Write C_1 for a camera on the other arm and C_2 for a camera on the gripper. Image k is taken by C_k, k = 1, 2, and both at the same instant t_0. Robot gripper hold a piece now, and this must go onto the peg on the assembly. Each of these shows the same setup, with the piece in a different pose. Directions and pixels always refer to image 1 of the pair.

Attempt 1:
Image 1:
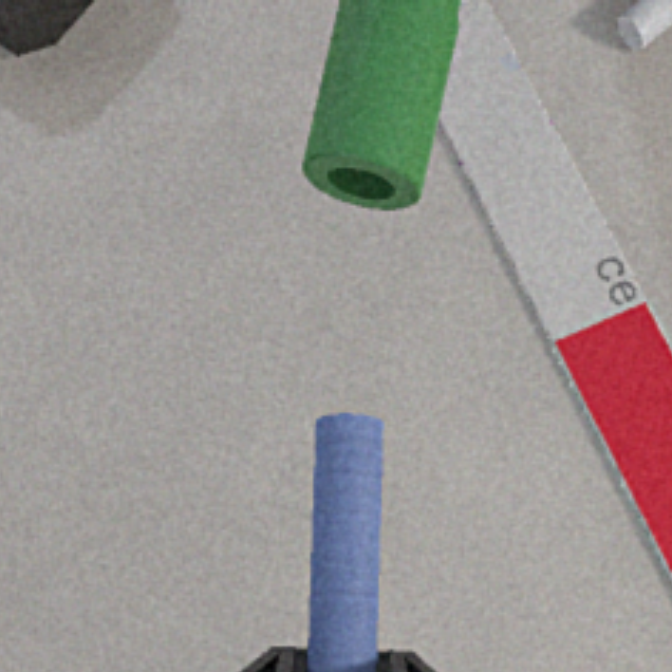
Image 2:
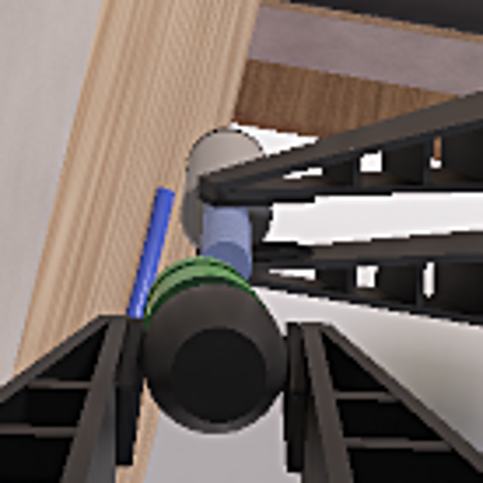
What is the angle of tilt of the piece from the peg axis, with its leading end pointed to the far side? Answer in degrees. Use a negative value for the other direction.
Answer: +1.8
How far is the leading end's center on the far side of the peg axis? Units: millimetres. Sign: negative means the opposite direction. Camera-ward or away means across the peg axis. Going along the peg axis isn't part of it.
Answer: +3.2
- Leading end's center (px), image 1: (361, 184)

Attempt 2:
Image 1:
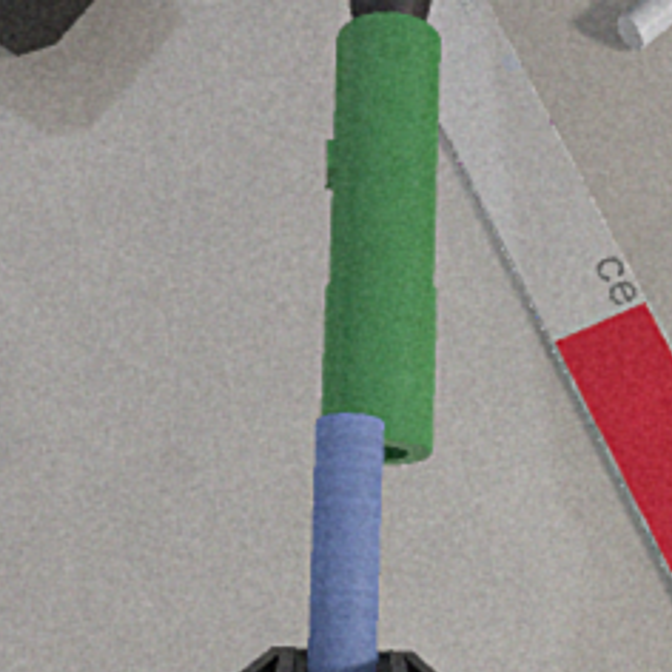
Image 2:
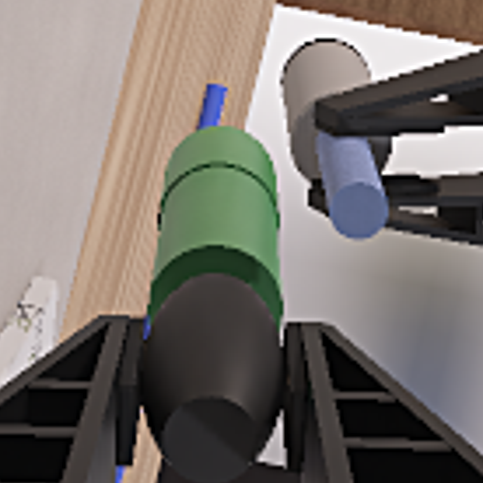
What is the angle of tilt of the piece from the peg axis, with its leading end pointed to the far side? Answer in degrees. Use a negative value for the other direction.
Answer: 0.0
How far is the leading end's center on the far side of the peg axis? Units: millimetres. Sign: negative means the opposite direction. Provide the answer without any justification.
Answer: +17.8
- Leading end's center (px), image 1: (376, 453)

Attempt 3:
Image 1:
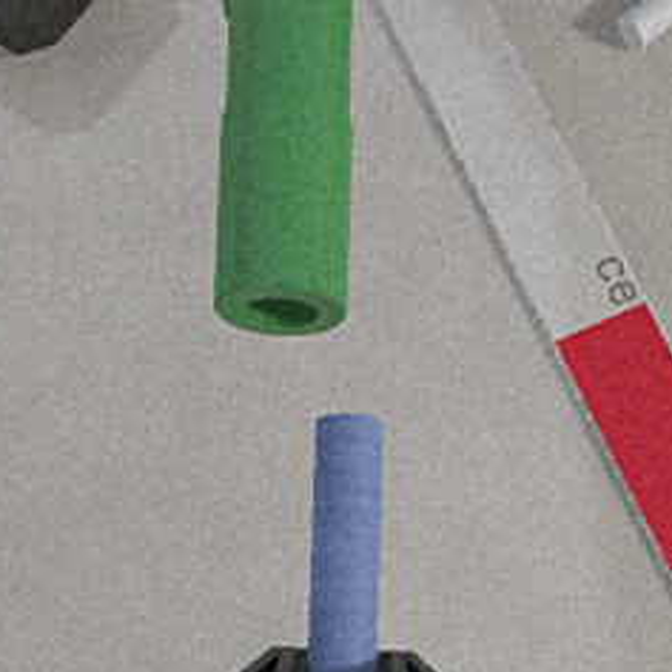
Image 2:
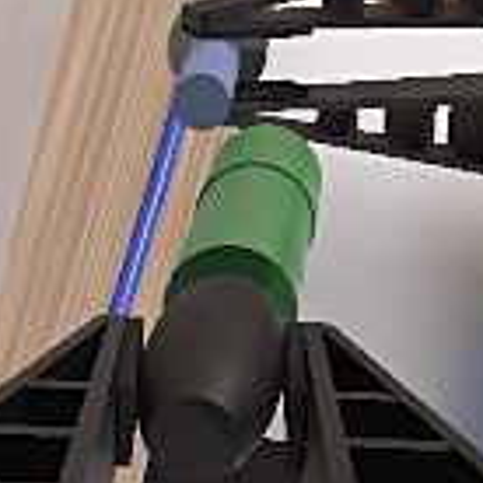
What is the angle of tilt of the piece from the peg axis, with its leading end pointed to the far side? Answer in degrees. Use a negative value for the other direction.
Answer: -2.5
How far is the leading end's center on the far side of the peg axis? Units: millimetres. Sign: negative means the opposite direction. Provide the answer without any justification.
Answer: -8.7
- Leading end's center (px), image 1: (280, 312)
